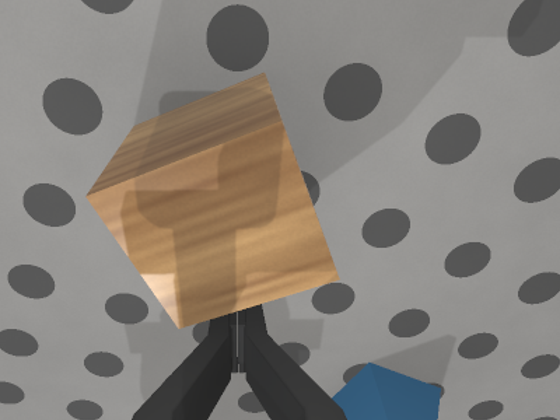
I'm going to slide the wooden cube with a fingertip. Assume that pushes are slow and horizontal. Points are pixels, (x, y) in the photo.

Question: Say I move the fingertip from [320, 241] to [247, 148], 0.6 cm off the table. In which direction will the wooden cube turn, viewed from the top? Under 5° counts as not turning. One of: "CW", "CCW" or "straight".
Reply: CCW

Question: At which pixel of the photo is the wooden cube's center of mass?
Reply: [224, 193]
